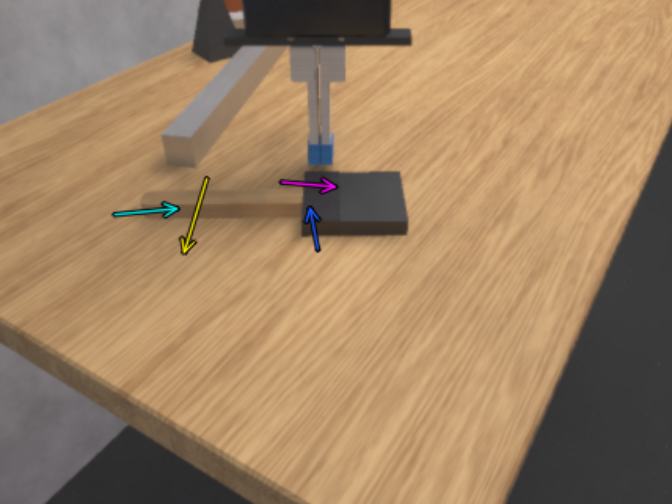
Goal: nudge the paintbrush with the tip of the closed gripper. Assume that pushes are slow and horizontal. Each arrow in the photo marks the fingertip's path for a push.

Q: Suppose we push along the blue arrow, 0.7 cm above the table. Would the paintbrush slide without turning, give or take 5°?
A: Yes.
